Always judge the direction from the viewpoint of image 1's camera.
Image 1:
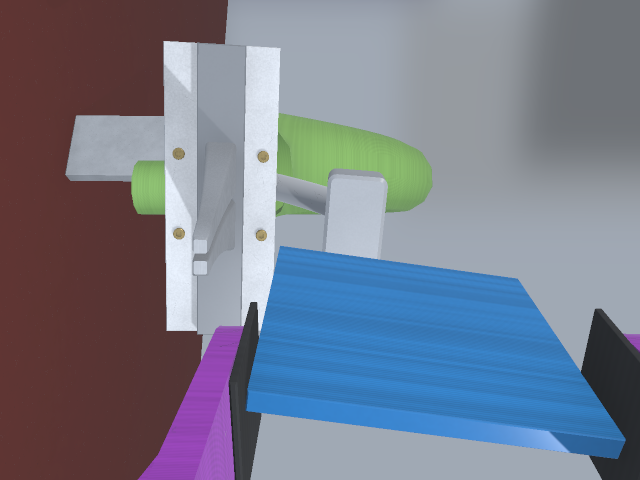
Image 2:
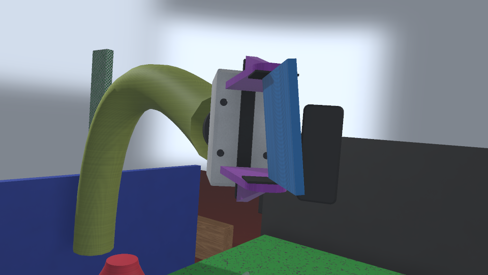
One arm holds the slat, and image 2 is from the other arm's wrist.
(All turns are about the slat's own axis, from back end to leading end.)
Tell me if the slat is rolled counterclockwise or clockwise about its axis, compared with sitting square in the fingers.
clockwise
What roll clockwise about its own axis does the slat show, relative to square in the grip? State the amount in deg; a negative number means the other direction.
7.5
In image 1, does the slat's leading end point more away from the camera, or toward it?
away
